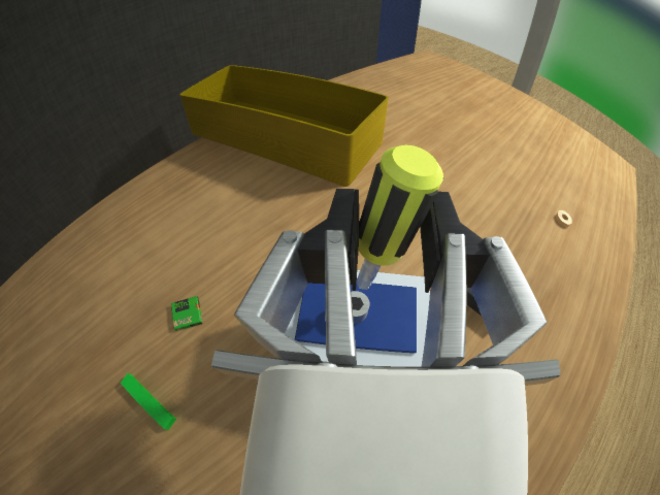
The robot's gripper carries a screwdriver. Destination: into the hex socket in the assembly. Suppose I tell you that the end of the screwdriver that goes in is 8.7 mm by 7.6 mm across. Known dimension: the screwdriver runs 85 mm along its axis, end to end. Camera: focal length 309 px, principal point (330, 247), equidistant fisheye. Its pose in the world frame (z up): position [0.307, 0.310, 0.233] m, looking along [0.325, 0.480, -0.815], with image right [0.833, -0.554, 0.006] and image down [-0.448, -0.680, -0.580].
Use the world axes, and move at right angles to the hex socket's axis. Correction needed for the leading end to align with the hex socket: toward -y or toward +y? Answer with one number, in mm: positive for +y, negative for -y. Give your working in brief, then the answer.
Move to the right ≈ -2.0 mm, along [0.69, -0.72, 0.00]
Move away from the viewer ≈ -7.1 mm, along [0.72, 0.69, 0.00]
y: -2.0 × -0.72 + -7.1 × 0.69 = -3.5 mm
Final answer: -3.5
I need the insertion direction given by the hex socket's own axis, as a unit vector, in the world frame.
[0.00, 0.00, -1.00]
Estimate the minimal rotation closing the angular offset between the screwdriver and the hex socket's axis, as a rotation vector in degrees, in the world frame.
[-4, -5, 0]
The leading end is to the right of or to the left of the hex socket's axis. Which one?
Right
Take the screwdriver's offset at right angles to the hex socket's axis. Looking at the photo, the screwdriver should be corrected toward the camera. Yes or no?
Yes
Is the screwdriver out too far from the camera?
Yes
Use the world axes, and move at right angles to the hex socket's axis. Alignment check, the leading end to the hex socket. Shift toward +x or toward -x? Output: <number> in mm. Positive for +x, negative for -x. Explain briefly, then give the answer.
Move to the right ≈ -2.0 mm, along [0.69, -0.72, 0.00]
Move away from the viewer ≈ -7.1 mm, along [0.72, 0.69, 0.00]
x: -2.0 × 0.69 + -7.1 × 0.72 = -6.5 mm
Final answer: -6.5
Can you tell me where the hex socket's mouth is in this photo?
(355, 303)
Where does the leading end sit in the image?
(363, 283)
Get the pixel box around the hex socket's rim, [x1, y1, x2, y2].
[347, 296, 363, 310]
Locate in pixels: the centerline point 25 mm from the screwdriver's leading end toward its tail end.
(374, 258)
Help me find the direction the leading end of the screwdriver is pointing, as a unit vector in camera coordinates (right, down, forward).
[-0.12, 0.56, 0.82]
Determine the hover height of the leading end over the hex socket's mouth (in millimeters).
11.6
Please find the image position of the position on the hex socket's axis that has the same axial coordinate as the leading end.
(357, 294)
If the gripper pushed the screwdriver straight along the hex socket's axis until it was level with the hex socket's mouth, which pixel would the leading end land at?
(361, 293)
